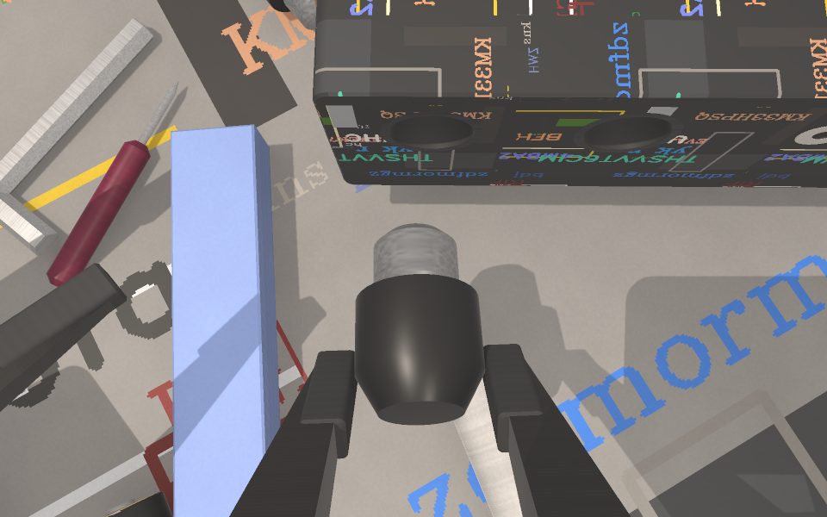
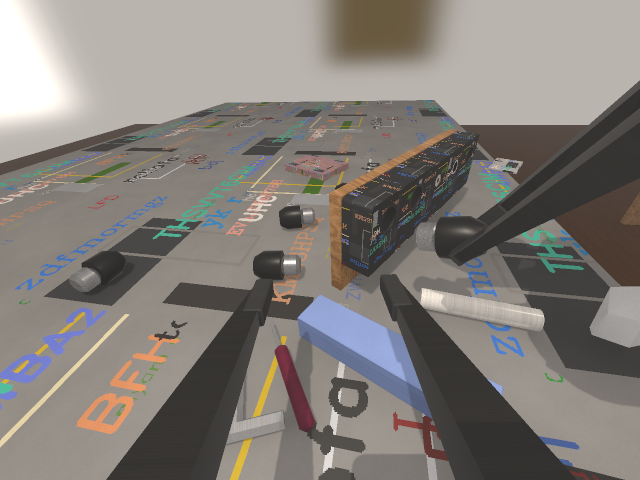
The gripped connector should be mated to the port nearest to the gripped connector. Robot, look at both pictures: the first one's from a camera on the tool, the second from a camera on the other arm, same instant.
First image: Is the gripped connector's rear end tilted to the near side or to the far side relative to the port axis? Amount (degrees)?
19° to the near side
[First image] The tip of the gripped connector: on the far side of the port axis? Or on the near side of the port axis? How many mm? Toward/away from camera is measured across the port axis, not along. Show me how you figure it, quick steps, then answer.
The first image: tip at [414, 238], port at [431, 133]
The second image: tip at [417, 236], port at [389, 219]
Let g be the gap along the axis, d the offset away from the first image's camera, and s the offset to the right in the first image
s ≈ -3.2 mm
In the first image it looks 20.6 mm out along the axis: 0.93 g + 0.37 d + 0.01 s = 20.6
In the second image it looks 3.9 mm across the axis (down is positive): 0.84 d - 0.54 s = 3.9
Solving: g = 21.2 mm, d = 2.6 mm
So: 2.6 mm to the far side
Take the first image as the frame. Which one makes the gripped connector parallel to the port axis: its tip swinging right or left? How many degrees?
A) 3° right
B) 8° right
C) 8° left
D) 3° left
A
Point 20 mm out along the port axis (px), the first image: [431, 230]
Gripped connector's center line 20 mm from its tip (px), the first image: [418, 332]
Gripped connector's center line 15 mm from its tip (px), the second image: [444, 237]
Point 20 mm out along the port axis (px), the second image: [419, 229]
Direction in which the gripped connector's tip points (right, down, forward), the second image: [-0.73, -0.04, 0.68]
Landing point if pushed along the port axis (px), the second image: [386, 225]
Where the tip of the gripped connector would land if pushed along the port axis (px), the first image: [415, 138]
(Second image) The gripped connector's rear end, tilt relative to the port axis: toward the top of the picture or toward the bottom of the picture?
Up
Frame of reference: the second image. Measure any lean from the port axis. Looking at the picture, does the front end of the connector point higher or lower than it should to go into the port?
lower
